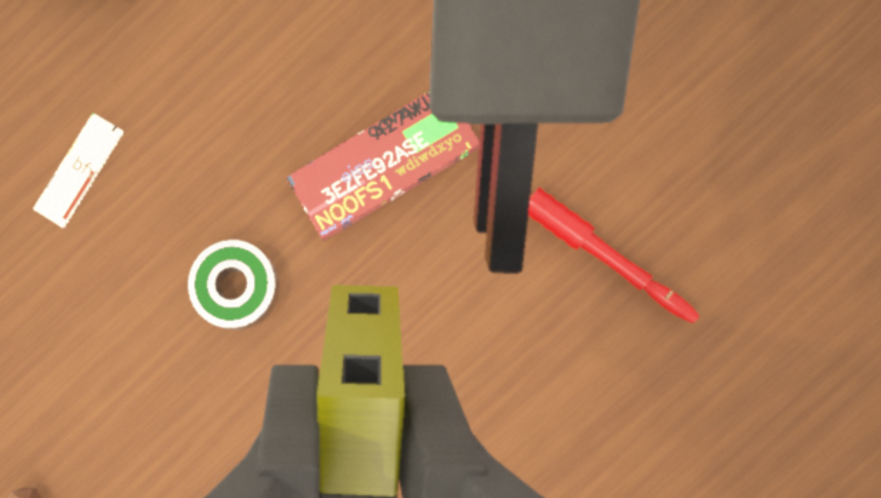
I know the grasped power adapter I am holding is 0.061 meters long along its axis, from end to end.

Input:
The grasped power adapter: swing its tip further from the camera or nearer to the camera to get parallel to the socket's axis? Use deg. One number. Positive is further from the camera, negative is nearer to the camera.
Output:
9

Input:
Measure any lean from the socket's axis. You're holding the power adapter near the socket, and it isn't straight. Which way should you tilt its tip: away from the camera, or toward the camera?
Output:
away

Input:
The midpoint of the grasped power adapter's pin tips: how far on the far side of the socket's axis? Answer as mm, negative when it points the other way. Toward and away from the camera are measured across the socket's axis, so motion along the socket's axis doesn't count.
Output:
-6

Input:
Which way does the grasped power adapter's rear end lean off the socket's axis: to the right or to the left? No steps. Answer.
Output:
left

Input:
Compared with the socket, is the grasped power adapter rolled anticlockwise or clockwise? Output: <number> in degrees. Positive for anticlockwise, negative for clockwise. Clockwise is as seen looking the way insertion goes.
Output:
-4

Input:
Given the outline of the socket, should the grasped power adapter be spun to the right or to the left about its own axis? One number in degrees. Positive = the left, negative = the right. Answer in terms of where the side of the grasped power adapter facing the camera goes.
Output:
-4

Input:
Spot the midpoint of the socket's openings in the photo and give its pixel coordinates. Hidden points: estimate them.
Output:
[363, 333]

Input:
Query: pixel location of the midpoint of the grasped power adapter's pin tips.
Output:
[494, 246]

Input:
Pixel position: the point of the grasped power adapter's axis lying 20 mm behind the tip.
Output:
[507, 95]

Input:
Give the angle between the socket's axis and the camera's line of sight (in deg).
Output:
60

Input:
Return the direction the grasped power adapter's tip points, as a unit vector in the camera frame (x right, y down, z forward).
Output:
[0.01, 0.93, 0.38]

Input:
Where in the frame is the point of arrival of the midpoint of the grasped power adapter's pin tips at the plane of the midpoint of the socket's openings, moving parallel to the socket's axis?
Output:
[478, 362]

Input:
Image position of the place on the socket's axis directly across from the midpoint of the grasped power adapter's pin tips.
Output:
[366, 224]

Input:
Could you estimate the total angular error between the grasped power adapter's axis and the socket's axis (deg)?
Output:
9
